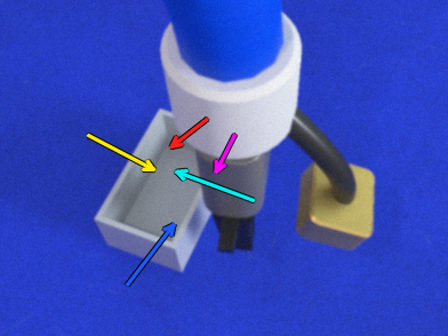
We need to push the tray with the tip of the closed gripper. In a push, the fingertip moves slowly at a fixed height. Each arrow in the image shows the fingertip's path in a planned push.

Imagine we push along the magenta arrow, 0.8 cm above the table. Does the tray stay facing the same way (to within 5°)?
No
